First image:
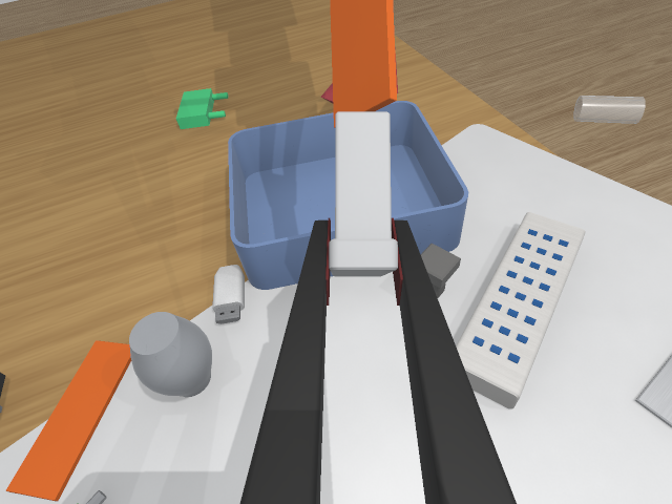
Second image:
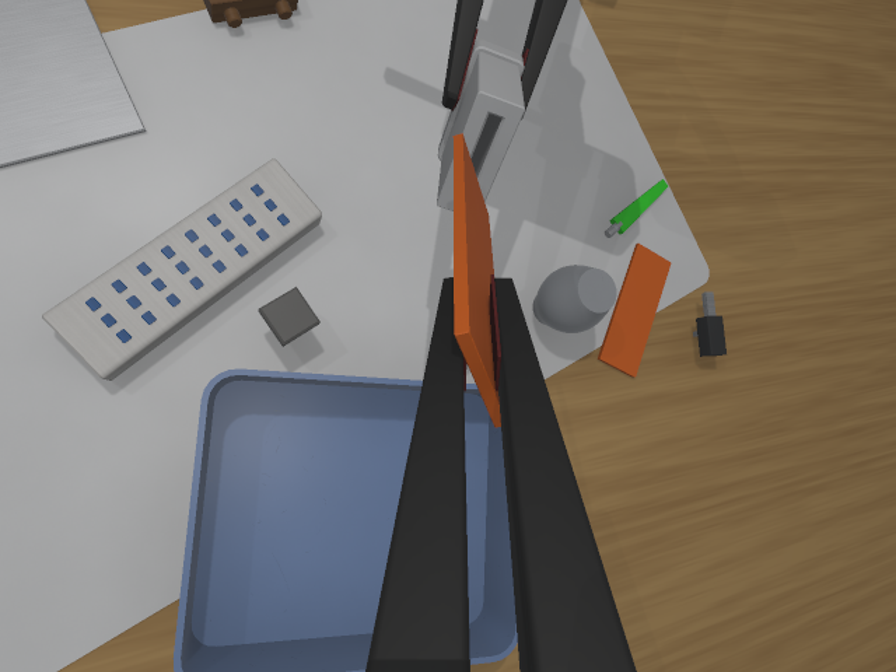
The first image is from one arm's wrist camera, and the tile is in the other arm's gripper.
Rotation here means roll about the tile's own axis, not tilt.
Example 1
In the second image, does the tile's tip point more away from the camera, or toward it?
Away
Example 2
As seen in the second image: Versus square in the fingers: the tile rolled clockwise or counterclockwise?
Counterclockwise
